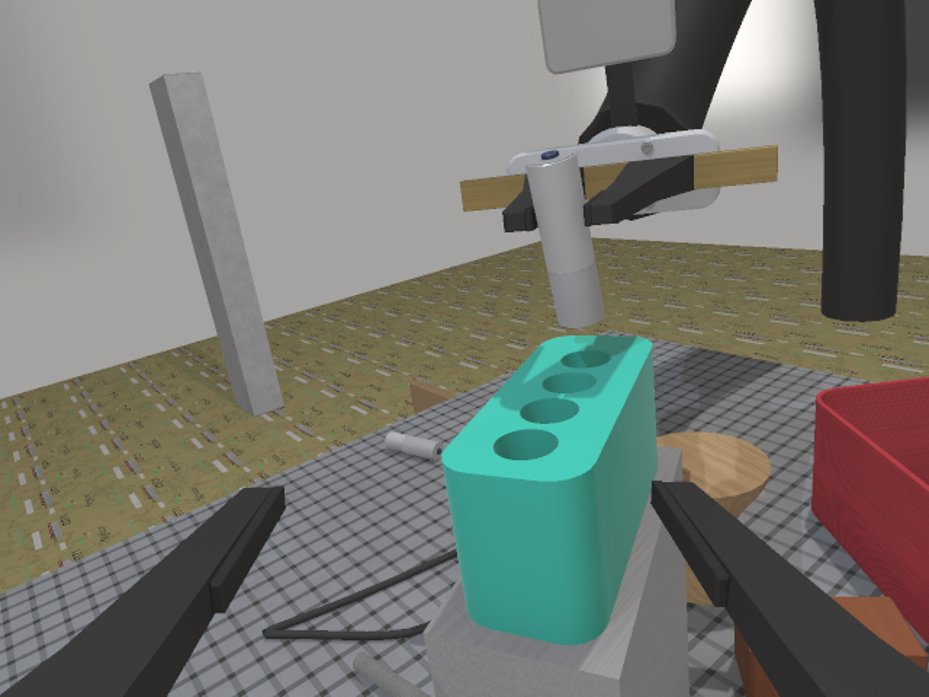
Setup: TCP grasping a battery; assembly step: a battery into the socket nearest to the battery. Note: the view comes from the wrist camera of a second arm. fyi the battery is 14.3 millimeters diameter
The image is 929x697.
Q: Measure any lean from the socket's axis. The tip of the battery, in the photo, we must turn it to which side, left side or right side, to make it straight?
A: left
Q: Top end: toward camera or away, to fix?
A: away
